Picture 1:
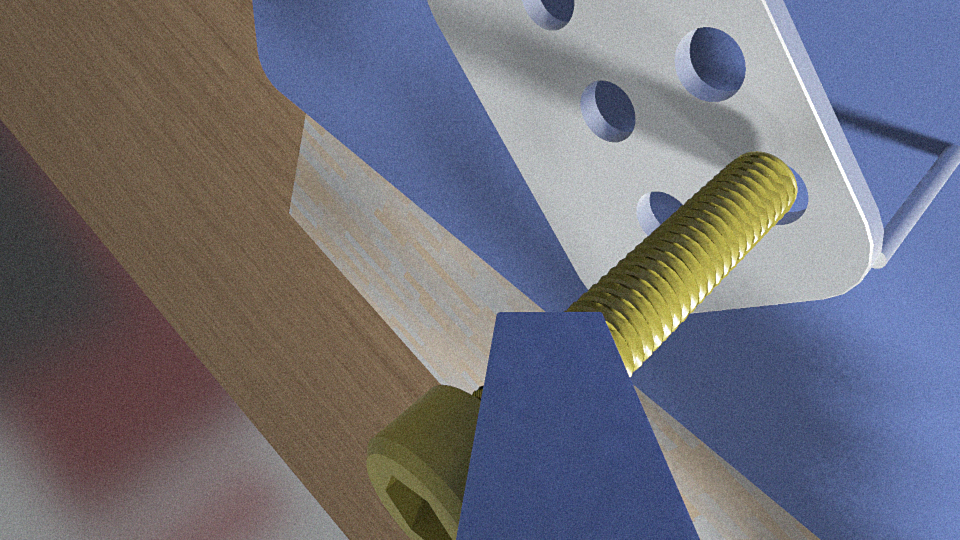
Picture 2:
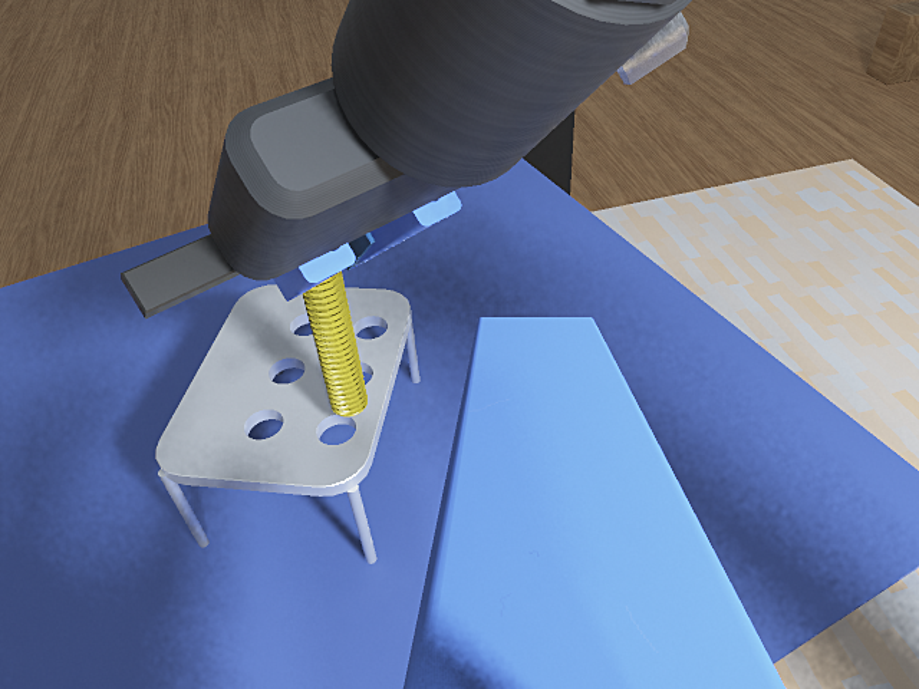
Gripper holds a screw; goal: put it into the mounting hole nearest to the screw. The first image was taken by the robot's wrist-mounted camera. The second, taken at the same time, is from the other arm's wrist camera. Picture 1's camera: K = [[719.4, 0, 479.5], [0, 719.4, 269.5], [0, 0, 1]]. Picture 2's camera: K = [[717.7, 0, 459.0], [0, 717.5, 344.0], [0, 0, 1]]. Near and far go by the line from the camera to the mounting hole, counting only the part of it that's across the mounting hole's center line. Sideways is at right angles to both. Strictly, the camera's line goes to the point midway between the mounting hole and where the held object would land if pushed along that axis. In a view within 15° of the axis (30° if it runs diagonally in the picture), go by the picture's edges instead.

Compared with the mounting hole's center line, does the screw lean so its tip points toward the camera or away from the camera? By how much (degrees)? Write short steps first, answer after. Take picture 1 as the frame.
Tip at (762, 183)
50 mm back along its center line: (632, 309)
If it were straight, that would be at (632, 310)
The difference has a component of 1.4 px toward the camera
At about 3.56 px/mm, that's 1.4 / 3.56 = 0.4 mm
Its rear end leans asin(0.4 / 50) = 0° that way
So: 0°
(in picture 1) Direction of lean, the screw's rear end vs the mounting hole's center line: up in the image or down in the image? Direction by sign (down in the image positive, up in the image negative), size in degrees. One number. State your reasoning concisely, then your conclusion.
Tip at (762, 183)
50 mm back along its center line: (632, 309)
If it were straight, that would be at (632, 310)
The difference has a component of 0.8 px up in the image
At about 5.73 px/mm, that's 0.8 / 5.73 = 0.1 mm
Its rear end leans asin(0.1 / 50) = 0° that way
So: 0
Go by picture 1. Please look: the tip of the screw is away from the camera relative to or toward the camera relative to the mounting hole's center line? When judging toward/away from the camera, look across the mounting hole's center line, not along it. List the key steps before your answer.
Picture 1: tip at (762, 183), mounting hole at (770, 192)
Picture 2: tip at (349, 403), mounting hole at (336, 429)
Let g be the gap along the axis, d the offset away from picture 1's camera, and s the offset downward in picture 1
s ≈ -2.8 mm
In picture 1 it looks -0.4 mm out along the axis: 0.61 g + 0.79 d + 0.01 s = -0.4
In picture 2 it looks 8.2 mm across the axis (right is positive): -1.0 d = 8.2
Solving: g = 10.0 mm, d = -8.2 mm
So: toward
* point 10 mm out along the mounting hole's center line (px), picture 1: (750, 213)
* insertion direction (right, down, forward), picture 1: [0.67, -0.52, 0.53]
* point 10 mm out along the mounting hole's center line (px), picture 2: (332, 414)
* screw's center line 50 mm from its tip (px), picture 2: (329, 314)
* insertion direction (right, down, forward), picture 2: [0.06, 0.73, 0.69]
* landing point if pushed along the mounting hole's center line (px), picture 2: (353, 419)
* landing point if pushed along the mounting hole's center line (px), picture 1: (783, 162)
